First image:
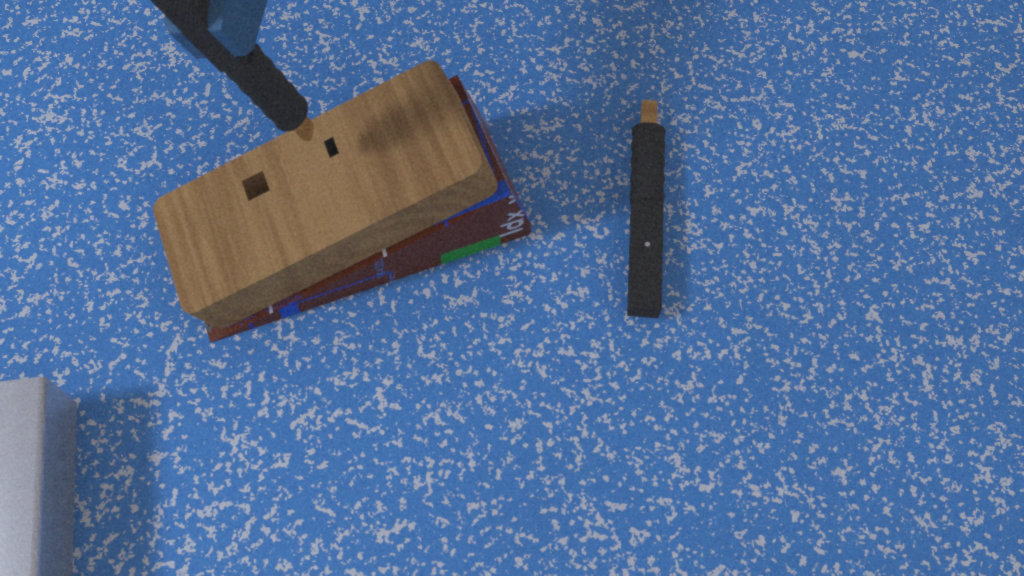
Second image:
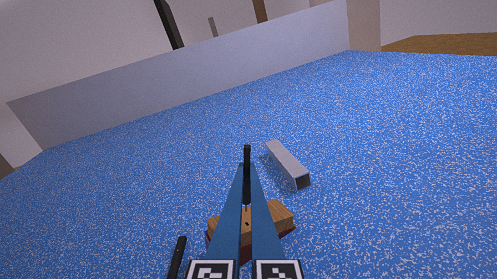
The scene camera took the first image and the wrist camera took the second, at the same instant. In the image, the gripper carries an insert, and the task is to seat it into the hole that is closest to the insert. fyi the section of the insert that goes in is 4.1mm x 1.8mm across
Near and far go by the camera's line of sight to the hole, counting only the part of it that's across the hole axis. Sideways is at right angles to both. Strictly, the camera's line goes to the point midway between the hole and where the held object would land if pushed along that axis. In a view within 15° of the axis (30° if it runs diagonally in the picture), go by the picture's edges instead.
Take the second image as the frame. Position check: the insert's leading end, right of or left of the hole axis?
Left
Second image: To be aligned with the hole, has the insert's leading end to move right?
Yes
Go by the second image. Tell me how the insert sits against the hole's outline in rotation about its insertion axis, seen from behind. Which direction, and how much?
Clockwise, 27 degrees
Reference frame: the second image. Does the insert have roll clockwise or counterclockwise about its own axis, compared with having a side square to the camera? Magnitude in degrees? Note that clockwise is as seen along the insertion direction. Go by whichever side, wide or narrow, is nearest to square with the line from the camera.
Unclear from this view: probably between 65° clockwise and 12° counterclockwise. I'd look again from closer, or from another side.
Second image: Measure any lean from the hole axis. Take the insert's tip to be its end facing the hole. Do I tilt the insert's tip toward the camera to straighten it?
Yes.
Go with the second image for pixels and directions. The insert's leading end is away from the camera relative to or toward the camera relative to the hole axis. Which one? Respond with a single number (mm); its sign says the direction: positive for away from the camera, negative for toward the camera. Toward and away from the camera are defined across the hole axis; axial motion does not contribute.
+2.4
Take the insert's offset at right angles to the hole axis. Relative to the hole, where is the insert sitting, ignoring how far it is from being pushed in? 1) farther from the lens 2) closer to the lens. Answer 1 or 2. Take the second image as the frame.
1
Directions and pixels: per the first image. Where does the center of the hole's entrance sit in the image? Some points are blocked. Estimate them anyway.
(331, 147)
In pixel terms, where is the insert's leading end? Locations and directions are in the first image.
(309, 133)
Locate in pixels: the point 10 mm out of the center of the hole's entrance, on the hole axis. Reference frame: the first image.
(312, 128)
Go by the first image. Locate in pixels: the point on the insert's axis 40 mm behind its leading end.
(213, 28)
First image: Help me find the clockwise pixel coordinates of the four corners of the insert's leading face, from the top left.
(307, 126), (314, 125), (311, 140), (305, 141)
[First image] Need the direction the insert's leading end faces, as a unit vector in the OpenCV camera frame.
[0.25, 0.34, 0.91]
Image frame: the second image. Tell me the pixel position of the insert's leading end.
(246, 210)
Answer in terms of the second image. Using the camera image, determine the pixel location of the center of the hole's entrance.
(247, 223)
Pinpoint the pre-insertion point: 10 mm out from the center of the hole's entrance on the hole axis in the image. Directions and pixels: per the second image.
(247, 214)
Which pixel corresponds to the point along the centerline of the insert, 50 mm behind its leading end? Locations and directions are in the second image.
(246, 159)
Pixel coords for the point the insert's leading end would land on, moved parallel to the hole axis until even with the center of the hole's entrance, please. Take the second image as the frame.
(246, 222)
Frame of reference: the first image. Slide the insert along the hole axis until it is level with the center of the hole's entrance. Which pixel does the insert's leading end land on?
(332, 156)
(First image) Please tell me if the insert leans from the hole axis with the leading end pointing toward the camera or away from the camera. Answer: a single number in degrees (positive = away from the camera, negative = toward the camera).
-2
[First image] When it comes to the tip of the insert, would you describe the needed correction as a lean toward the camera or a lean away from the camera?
Away
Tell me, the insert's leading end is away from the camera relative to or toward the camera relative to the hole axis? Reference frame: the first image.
Toward
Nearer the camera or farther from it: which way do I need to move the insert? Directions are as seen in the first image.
Farther from it.
